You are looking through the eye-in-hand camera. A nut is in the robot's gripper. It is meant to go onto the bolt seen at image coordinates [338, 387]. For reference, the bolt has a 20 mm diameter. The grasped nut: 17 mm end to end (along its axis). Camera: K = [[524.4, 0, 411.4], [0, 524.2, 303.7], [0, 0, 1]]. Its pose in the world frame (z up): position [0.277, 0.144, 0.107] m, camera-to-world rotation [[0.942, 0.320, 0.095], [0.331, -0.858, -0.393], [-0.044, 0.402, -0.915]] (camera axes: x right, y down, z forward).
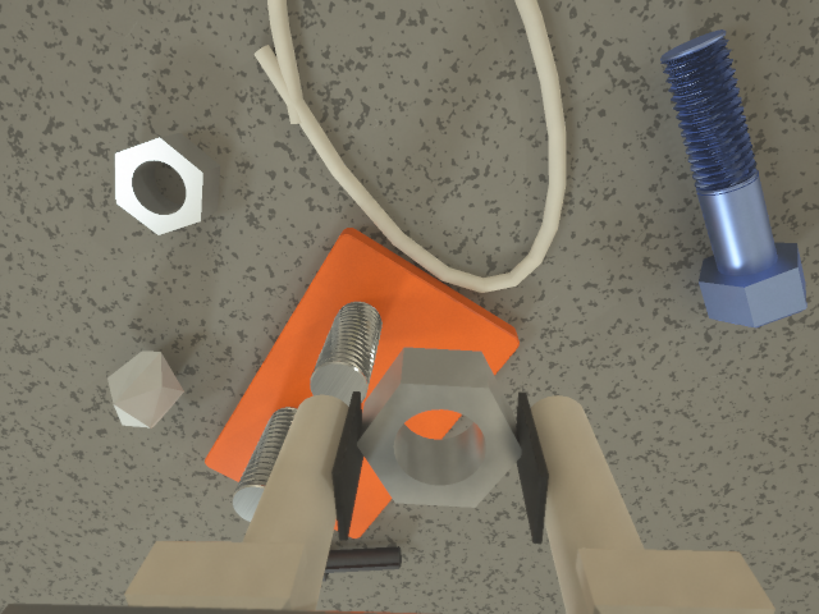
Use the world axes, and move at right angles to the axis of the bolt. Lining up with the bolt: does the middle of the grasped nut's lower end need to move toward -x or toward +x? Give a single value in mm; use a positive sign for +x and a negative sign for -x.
-24
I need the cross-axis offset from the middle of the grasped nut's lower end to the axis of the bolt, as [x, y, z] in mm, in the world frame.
[-24.4, -28.8, 0.0]
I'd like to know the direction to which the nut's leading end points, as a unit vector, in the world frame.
[0.00, -0.03, -1.00]
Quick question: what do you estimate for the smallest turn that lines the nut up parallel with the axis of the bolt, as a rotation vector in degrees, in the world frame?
[2, 0, 0]
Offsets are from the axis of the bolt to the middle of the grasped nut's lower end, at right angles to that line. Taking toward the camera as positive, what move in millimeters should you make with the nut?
-24 mm
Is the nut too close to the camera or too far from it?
Too close
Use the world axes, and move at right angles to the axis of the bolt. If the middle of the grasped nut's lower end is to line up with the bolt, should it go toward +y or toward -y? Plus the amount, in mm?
-y, 29 mm
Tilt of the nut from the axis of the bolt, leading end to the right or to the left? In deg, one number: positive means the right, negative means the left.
-1
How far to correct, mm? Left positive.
29 mm
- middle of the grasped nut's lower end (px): (438, 405)
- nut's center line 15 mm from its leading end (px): (439, 443)
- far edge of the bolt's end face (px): (335, 409)
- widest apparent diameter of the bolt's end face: 55 px
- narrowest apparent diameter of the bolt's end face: 46 px
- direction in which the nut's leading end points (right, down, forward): [0.03, -0.38, 0.93]
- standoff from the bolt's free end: 37 mm
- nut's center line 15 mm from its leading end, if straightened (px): (438, 444)
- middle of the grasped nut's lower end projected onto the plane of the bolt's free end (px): (438, 338)
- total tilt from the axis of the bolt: 2°
